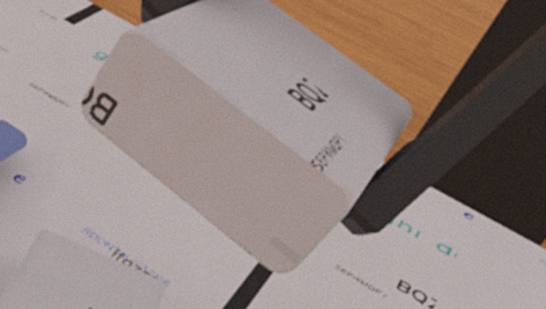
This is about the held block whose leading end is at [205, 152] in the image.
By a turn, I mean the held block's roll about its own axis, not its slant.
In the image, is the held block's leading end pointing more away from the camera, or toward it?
Toward

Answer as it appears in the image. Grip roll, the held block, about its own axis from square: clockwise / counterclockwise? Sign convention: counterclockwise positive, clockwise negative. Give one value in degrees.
+8.0

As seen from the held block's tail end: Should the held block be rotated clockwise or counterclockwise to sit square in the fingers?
Counterclockwise

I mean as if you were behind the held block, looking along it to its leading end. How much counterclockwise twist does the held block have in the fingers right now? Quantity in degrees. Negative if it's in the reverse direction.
-8.0
